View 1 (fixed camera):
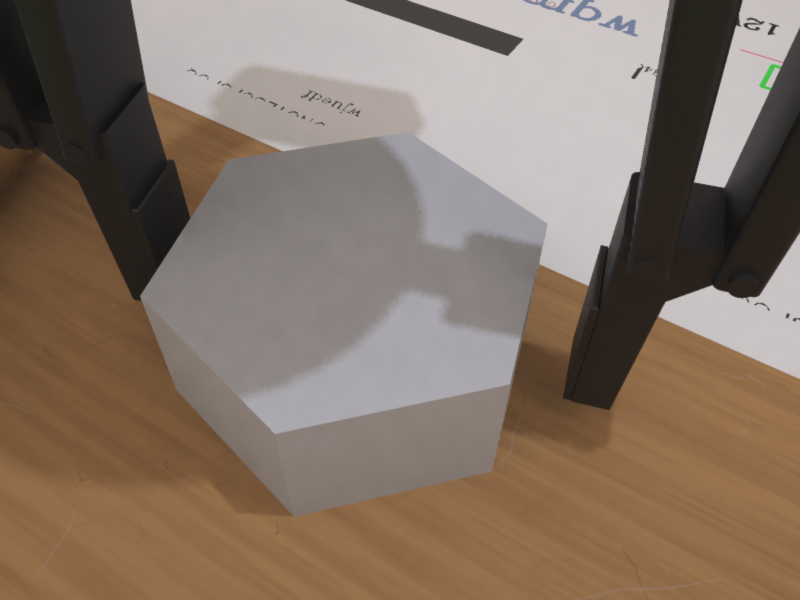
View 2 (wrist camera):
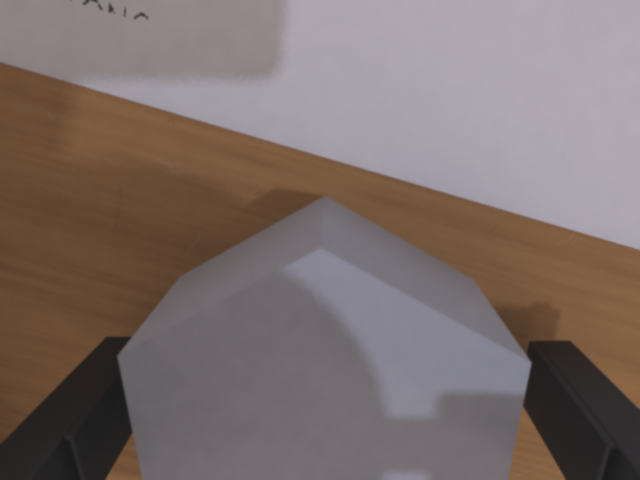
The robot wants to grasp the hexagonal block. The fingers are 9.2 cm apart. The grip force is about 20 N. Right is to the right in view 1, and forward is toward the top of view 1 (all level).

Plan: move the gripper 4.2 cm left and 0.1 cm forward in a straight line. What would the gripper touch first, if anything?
The hexagonal block
